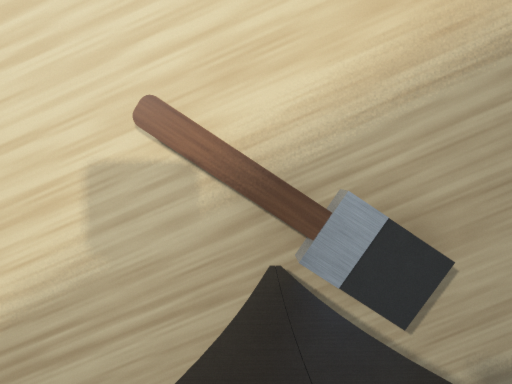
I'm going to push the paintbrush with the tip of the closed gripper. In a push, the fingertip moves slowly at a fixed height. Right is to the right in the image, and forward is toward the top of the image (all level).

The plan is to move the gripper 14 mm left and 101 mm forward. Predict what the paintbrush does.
It slides, and turns clockwise by about 25° (seen from above).

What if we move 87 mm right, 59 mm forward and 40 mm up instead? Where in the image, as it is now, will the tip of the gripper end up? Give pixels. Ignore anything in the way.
[506, 173]
